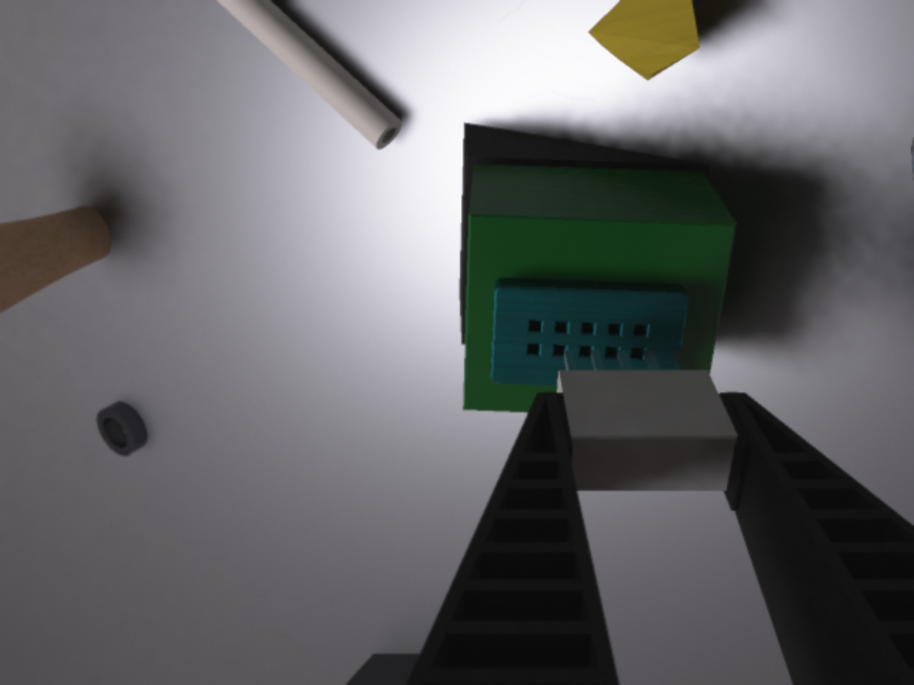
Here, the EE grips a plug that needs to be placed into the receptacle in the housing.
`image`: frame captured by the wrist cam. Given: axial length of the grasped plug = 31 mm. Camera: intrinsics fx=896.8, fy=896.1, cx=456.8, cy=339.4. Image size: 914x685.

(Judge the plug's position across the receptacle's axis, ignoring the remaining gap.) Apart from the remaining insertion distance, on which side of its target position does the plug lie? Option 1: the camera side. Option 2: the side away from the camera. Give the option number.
2
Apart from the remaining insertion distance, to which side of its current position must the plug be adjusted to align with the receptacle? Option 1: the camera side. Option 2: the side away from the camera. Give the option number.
1
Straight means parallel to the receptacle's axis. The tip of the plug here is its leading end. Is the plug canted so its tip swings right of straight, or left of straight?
Left
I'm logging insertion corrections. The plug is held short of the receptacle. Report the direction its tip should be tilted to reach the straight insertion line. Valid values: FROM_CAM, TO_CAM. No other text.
FROM_CAM
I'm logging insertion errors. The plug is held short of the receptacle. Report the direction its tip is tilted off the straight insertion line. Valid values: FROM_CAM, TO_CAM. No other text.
TO_CAM
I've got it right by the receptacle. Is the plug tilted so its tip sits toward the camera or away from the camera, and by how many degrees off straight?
Tip toward the camera, 3°
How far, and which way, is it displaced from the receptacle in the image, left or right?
5 mm right
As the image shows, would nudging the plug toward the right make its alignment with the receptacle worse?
Yes
